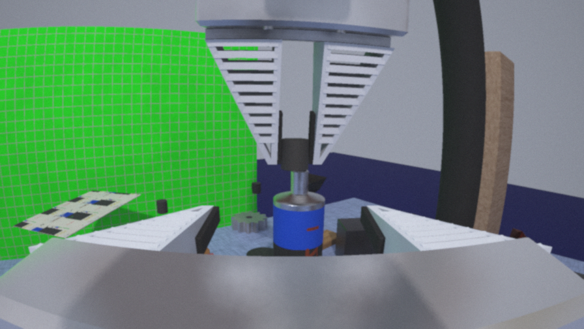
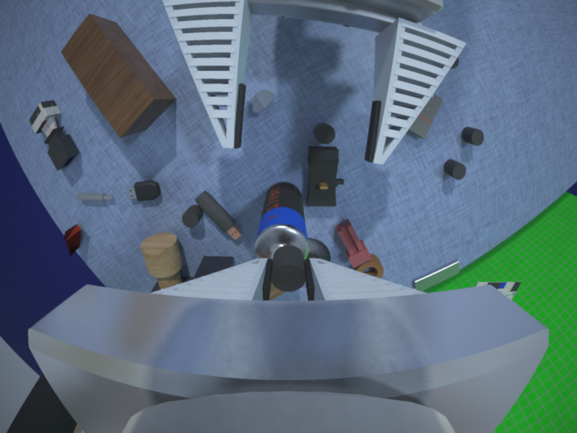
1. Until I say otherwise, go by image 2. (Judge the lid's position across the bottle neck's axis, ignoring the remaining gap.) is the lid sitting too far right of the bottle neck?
yes
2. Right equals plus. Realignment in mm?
-3.8 mm
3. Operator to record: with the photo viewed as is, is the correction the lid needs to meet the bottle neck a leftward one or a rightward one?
Leftward
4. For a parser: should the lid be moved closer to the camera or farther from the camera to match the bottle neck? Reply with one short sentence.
It should be moved farther from the camera.
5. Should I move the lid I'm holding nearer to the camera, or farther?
I should move it farther.
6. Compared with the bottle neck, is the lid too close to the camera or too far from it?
Too close
